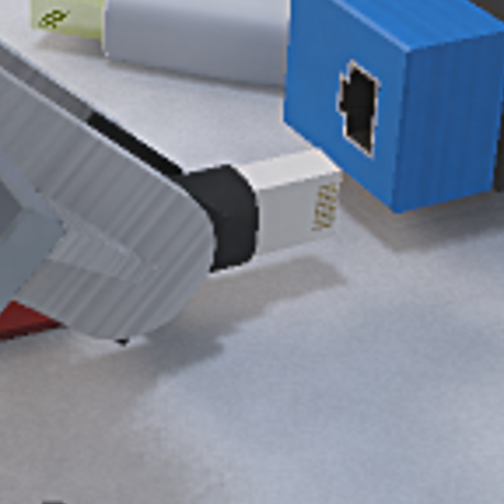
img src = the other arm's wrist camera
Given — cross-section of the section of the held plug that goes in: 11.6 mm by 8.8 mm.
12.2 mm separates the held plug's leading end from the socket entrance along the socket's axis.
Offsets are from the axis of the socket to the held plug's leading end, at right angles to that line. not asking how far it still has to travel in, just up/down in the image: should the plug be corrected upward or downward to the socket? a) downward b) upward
b
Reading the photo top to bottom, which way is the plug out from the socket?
Toward the bottom
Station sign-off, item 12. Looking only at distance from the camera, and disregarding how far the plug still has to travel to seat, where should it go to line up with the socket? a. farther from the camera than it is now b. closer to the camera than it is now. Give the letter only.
a
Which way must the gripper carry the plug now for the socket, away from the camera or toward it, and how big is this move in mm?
Away from the camera, 5 mm.
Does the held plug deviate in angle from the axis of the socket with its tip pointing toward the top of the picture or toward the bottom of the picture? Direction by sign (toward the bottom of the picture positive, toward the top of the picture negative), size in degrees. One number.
0
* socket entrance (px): (361, 108)
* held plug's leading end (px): (326, 192)
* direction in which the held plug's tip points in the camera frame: [0.85, -0.22, 0.48]
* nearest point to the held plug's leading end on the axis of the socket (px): (292, 123)
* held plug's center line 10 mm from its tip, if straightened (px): (268, 206)
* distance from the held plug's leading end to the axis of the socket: 12 mm
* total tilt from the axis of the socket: 0°
